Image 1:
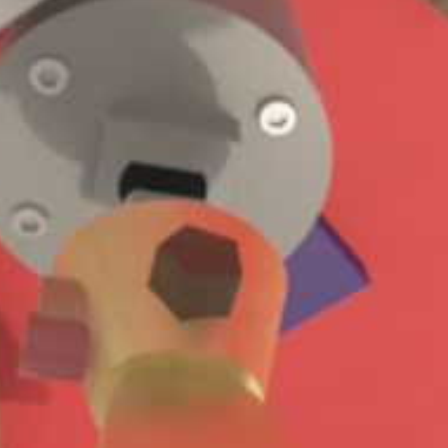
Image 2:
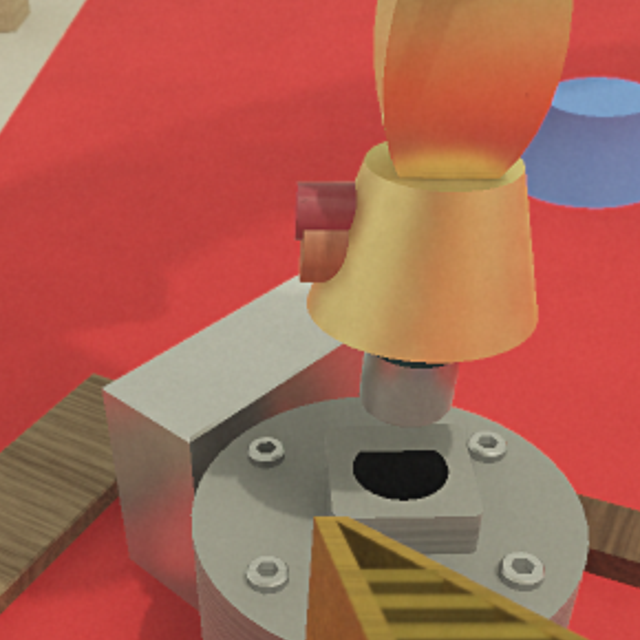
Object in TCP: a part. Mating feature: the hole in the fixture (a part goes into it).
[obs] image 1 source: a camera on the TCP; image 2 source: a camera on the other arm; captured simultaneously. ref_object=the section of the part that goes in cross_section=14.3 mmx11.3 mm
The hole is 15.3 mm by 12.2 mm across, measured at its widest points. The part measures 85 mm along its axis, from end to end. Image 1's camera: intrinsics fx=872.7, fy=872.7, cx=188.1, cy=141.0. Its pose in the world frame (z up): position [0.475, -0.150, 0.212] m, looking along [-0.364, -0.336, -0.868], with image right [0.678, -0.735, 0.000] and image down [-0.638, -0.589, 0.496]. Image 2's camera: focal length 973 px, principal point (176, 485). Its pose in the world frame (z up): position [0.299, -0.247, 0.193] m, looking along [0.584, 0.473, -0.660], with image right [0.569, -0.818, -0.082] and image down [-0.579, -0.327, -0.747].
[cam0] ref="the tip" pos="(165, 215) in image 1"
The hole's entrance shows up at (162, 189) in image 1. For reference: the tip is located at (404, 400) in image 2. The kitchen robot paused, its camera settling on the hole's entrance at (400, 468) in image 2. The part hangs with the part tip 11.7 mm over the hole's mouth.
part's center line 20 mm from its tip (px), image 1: (170, 300)
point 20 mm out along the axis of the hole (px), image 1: (159, 262)
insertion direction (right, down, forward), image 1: [0.00, -0.50, 0.87]
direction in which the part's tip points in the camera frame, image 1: [-0.06, -0.50, 0.86]
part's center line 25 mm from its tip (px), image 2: (428, 256)
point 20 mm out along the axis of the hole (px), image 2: (409, 367)
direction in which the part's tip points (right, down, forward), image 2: [0.02, 0.75, 0.66]
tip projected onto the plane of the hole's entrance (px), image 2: (399, 457)
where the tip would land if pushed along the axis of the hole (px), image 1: (167, 175)
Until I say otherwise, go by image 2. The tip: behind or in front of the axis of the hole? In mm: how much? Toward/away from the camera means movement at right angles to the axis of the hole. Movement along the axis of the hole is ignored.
3 mm behind
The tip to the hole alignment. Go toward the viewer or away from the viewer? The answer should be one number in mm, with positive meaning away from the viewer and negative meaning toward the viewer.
-3
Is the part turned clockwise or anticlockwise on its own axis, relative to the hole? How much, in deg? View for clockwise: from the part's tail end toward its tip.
1.3° clockwise
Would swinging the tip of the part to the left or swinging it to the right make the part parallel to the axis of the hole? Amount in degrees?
3.4° right
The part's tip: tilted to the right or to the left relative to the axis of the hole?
left
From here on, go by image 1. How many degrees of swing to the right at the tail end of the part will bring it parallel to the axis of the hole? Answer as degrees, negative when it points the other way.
-3.4
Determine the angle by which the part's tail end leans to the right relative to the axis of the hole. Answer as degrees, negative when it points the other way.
+3.4
